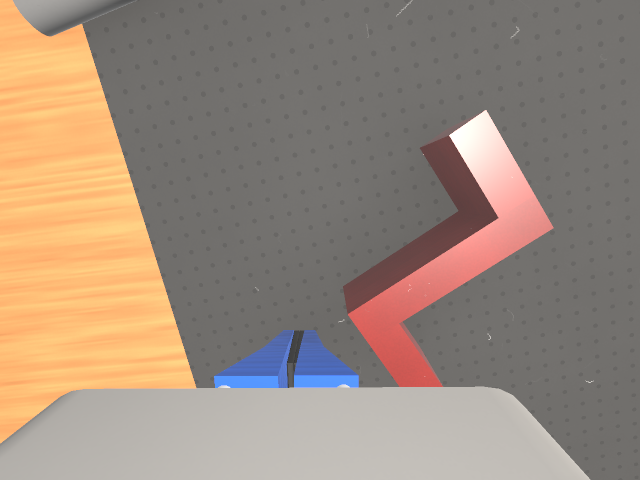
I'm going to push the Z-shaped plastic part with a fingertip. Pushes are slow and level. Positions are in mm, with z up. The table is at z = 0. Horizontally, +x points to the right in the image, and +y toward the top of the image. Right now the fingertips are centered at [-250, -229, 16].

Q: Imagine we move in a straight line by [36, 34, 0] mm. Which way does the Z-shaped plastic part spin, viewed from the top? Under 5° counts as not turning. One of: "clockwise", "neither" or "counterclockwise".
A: clockwise
